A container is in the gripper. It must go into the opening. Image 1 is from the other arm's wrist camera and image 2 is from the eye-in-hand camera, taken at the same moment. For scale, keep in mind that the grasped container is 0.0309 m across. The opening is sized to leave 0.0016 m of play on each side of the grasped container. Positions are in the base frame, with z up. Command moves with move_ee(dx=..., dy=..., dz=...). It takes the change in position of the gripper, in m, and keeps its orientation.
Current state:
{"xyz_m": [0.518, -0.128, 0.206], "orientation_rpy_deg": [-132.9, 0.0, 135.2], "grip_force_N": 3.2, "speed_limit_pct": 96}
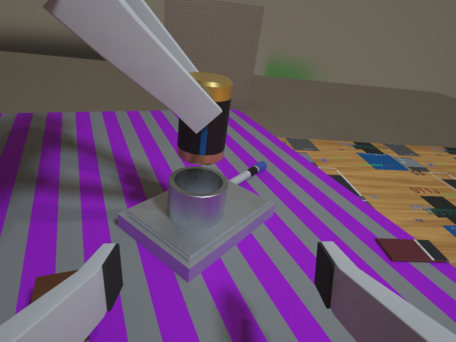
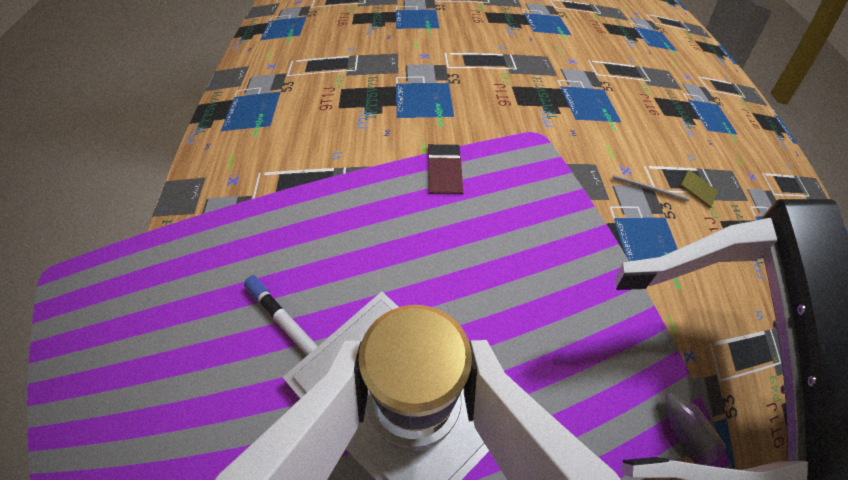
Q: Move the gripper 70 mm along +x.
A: move_ee(dx=0.070, dy=0.000, dz=0.000)
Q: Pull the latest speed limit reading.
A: 96%
